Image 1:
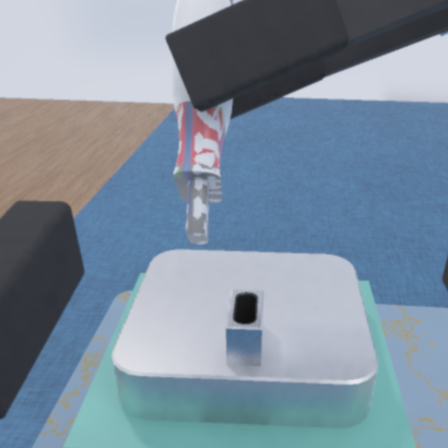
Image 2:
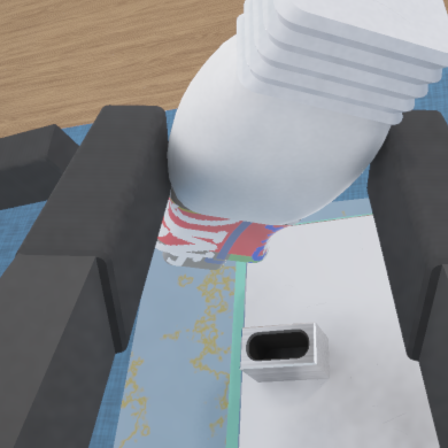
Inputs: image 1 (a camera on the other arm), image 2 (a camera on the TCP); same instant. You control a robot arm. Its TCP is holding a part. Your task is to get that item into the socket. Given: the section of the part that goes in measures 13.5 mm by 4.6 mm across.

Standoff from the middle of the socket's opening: 28.1 mm

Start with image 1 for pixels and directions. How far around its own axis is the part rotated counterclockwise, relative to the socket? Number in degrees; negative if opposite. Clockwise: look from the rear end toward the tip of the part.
3.9
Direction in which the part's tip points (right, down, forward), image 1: [-0.02, 0.99, -0.16]

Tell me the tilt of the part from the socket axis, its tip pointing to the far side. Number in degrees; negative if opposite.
-40.3

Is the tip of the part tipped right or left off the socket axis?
Left

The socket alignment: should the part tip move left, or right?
Right

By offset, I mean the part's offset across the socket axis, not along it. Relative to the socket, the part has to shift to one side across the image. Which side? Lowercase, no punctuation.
right
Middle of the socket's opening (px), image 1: (245, 307)
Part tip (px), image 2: (192, 258)
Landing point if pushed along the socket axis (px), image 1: (202, 328)
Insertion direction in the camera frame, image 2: [0.33, 0.53, 0.78]
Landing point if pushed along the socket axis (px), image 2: (238, 302)
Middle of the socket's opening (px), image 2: (277, 345)
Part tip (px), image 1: (197, 238)
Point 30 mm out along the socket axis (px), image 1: (246, 214)
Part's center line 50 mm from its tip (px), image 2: (284, 122)

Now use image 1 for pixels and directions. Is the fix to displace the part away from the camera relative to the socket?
Yes

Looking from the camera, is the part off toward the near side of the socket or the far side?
Near side

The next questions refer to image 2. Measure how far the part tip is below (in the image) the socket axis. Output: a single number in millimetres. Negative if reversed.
-11.8

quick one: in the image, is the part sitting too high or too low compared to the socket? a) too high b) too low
a
